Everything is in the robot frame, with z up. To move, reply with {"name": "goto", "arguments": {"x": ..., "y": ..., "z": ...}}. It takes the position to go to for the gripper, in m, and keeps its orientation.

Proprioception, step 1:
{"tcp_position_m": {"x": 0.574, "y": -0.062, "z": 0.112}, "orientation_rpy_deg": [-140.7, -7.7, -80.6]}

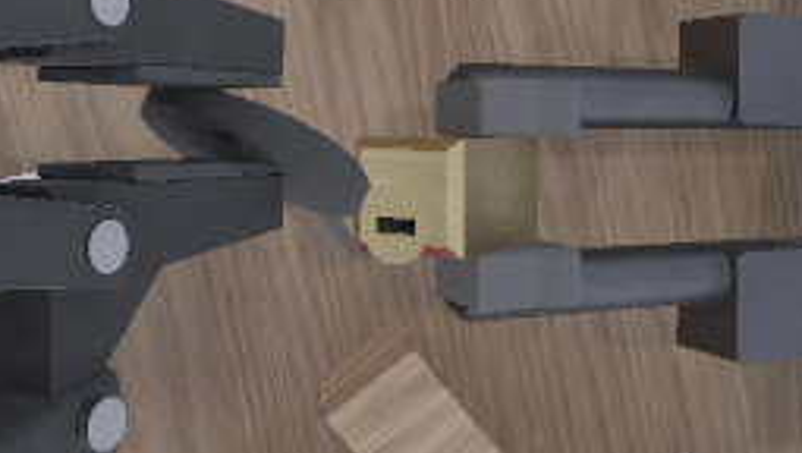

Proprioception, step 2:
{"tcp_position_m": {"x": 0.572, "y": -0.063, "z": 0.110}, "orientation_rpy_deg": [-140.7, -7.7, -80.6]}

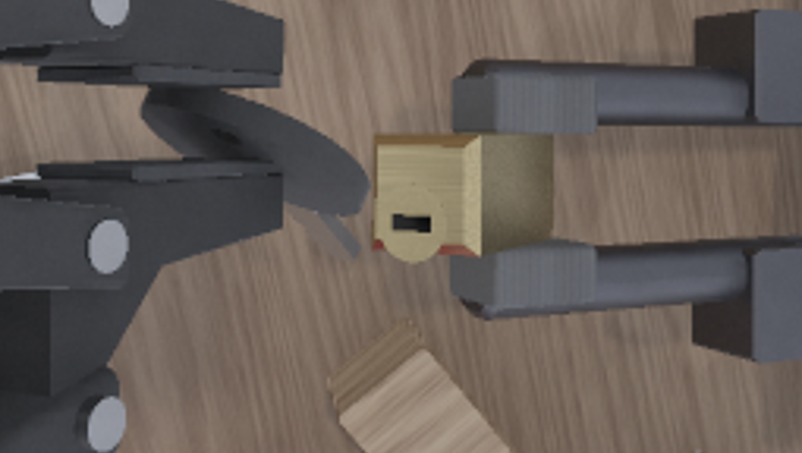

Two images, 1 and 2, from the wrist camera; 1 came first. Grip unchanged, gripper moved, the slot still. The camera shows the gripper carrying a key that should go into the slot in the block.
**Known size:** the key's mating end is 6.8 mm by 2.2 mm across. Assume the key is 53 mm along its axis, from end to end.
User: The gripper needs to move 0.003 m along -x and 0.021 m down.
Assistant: {"name": "goto", "arguments": {"x": 0.569, "y": -0.063, "z": 0.089}}
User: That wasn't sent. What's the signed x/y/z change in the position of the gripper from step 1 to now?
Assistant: {"x": -0.002, "y": -0.001, "z": -0.002}
